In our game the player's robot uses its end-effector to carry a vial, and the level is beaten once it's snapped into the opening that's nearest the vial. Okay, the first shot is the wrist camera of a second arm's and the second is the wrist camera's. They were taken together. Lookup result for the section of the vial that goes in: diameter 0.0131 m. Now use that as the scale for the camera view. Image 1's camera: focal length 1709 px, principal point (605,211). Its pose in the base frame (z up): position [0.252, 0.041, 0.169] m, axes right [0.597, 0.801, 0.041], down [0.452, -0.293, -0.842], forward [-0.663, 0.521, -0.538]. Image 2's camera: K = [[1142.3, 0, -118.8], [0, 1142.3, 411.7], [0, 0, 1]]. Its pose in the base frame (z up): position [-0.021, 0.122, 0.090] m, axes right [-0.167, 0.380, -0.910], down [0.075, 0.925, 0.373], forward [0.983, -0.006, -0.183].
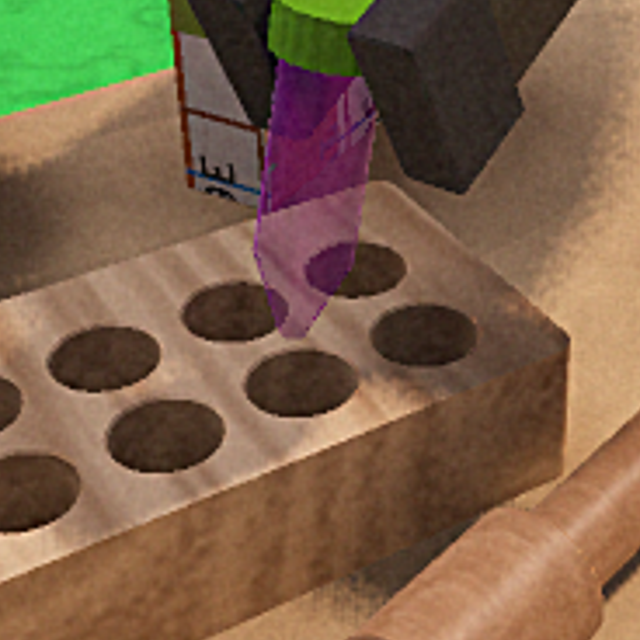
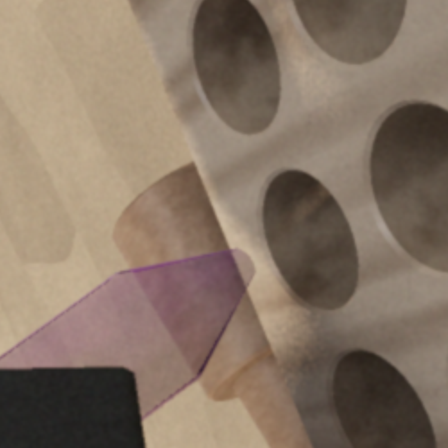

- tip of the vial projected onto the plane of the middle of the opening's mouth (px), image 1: (295,378)
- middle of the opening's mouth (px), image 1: (301,380)
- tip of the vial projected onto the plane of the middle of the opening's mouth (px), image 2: (307,236)
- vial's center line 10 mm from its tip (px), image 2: (168,317)
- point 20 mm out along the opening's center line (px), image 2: (133,313)
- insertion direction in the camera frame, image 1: [-0.04, 0.84, 0.54]
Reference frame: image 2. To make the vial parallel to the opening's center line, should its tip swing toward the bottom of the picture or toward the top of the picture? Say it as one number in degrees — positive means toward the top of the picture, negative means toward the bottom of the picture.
-13
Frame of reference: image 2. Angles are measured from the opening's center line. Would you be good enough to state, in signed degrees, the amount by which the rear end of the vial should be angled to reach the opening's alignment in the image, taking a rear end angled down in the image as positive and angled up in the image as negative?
-13°
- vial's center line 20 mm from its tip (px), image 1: (311,198)
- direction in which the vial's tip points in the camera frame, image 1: [-0.20, 0.90, 0.39]
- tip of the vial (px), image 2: (243,262)
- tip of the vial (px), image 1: (291,333)
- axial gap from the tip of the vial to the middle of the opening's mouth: 7.6 mm
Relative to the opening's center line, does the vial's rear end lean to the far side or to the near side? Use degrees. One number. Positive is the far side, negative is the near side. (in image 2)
-2
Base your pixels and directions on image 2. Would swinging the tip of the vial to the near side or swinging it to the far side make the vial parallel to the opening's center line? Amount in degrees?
2 degrees to the near side
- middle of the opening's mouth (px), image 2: (304,242)
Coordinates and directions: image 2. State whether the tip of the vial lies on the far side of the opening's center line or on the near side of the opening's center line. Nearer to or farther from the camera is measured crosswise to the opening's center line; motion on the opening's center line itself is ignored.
near side
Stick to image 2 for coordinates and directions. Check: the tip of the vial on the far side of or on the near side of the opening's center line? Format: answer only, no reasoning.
near side
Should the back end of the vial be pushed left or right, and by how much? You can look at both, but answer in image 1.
Left, 11°
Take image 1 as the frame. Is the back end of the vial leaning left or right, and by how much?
Right, 11°
